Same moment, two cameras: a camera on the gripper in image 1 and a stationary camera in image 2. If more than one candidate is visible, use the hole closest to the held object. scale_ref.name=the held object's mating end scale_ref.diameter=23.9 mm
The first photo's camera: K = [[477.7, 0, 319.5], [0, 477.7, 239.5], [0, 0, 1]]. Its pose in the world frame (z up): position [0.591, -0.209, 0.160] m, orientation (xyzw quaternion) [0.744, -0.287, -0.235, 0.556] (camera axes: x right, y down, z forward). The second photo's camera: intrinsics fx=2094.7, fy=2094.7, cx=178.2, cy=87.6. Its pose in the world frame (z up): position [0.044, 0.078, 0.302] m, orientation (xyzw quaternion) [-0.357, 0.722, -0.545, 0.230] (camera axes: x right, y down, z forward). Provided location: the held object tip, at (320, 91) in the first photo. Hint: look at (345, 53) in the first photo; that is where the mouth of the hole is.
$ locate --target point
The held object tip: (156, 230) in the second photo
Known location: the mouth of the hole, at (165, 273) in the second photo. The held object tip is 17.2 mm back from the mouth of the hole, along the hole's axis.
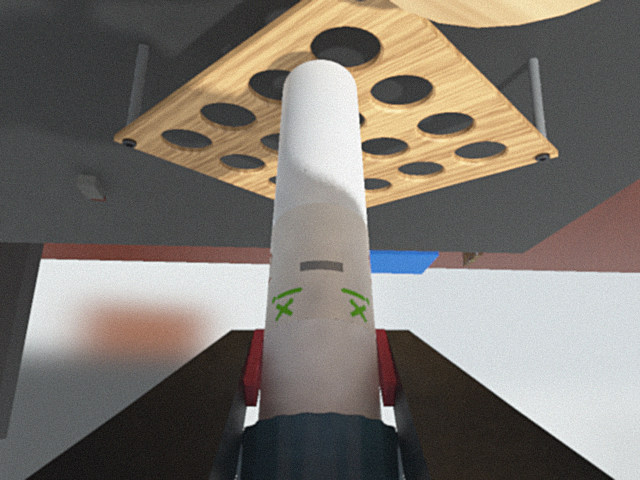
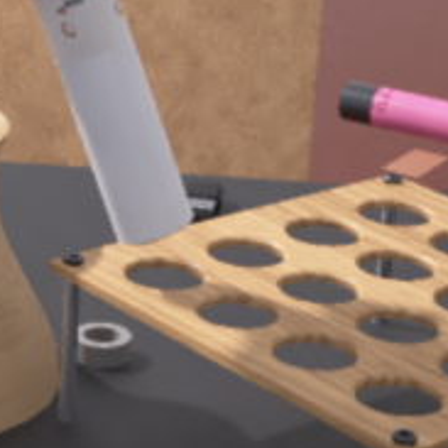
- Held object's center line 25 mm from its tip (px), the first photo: (320, 142)
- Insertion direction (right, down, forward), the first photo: [0.03, -0.96, 0.27]
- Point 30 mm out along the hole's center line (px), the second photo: (171, 182)
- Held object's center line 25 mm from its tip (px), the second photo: (130, 154)
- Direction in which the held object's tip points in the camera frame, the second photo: [0.31, 0.92, 0.23]
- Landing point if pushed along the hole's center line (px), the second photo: (153, 282)
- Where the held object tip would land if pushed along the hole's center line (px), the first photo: (321, 46)
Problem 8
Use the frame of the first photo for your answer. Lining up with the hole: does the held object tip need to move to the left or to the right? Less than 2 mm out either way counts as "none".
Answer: Right
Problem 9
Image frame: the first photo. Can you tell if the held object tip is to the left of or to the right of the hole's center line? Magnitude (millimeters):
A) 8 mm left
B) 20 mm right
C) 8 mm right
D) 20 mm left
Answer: A
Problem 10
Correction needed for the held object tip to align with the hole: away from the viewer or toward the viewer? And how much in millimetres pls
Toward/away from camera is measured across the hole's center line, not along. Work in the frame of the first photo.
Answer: Away, 3 mm
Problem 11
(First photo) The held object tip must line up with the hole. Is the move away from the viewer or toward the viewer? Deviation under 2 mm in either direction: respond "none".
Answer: Away
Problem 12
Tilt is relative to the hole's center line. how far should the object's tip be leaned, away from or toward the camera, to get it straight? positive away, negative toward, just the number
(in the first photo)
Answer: -22°
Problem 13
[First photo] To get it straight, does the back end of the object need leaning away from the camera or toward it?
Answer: Away from the camera
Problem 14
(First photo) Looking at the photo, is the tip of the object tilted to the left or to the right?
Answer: To the left.
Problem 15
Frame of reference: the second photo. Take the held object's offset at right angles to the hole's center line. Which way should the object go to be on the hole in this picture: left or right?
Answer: right
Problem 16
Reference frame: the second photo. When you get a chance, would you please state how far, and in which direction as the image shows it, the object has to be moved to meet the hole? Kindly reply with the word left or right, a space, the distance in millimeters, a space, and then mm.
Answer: right 4 mm
